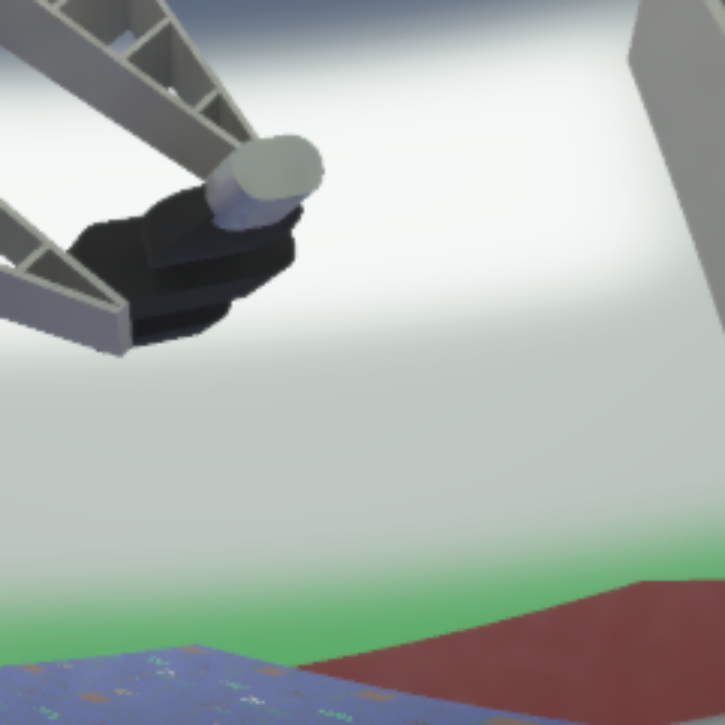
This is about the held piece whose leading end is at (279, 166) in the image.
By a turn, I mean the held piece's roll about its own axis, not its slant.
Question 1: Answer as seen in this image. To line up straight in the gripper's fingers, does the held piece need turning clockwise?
No
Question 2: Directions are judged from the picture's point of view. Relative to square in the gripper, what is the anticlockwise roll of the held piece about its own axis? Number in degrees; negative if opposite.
-32
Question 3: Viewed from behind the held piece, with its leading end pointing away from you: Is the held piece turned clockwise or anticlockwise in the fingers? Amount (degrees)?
Anticlockwise, 32°
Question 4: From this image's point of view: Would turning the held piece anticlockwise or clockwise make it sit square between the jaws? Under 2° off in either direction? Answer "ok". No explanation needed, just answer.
Anticlockwise
